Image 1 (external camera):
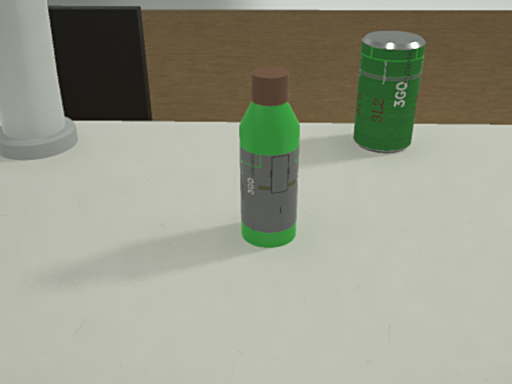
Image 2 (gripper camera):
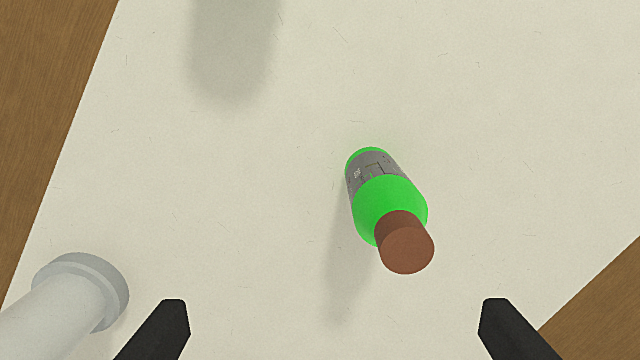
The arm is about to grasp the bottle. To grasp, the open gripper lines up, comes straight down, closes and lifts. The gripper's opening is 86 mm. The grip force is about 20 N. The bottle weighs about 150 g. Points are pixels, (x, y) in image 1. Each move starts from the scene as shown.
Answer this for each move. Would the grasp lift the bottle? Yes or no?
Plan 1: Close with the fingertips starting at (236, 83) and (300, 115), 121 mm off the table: Yes
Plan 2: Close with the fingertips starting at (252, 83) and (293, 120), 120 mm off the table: Yes
